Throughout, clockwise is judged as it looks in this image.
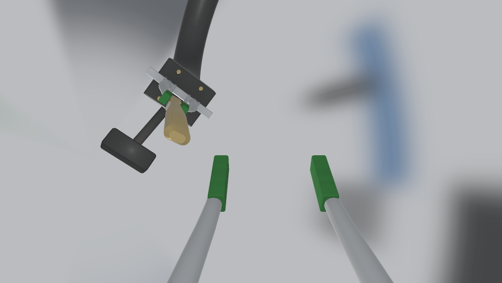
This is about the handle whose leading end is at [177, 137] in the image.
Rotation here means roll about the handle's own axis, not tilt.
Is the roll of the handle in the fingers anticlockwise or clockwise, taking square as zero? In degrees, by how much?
Anticlockwise, 8°
